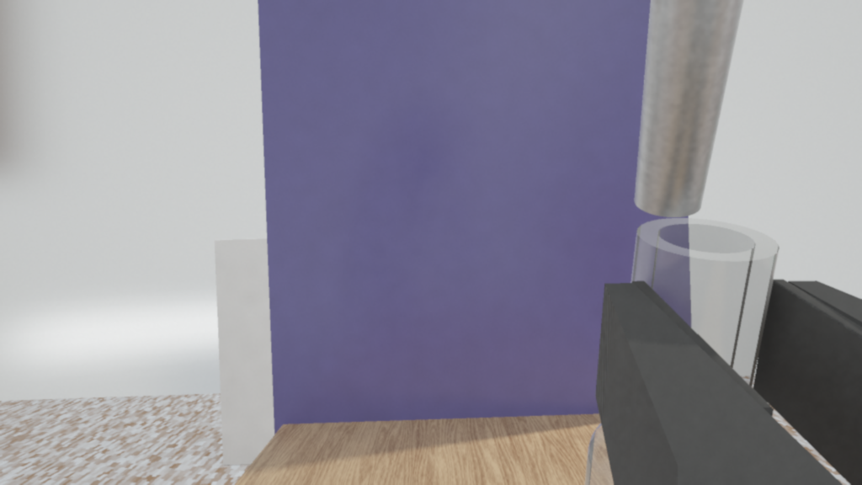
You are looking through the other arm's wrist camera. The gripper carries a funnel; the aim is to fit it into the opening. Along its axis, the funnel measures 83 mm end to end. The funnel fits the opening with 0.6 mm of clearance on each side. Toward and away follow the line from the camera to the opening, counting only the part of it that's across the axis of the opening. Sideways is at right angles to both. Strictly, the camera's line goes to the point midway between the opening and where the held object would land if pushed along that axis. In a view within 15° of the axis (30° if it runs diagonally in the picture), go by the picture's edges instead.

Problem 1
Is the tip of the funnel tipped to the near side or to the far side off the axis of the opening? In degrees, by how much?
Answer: Far side, 11°
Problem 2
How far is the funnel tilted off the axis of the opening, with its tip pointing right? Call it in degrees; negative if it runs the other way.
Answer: -1
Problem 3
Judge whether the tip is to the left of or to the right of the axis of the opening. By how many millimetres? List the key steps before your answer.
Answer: Tip at [667, 202], opening at [705, 237]
Gap along the axis ≈ 3.7 mm
Pushed straight in, it lands at [663, 229]
Its miss has a component of 42.3 px left
Scale that way ≈ 8.43 px/mm
Offset = 42.3 / 8.43 = 5.0 mm
=> Left, 5.0 mm
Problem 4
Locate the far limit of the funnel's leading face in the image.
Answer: [670, 189]
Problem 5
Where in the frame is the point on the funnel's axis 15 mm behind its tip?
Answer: [683, 86]
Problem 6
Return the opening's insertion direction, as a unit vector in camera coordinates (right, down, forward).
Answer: [0.00, 0.94, 0.33]
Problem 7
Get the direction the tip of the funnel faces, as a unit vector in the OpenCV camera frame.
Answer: [0.06, 0.87, 0.50]
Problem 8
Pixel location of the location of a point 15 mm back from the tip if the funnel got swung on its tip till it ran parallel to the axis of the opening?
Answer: [682, 82]
